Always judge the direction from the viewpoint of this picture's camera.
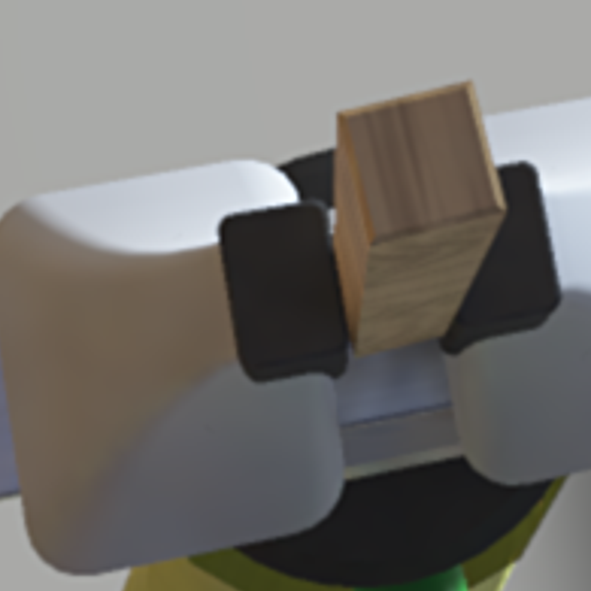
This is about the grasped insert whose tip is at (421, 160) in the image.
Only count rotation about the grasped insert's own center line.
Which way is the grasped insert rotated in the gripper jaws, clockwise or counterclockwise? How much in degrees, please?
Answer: Counterclockwise, 4°
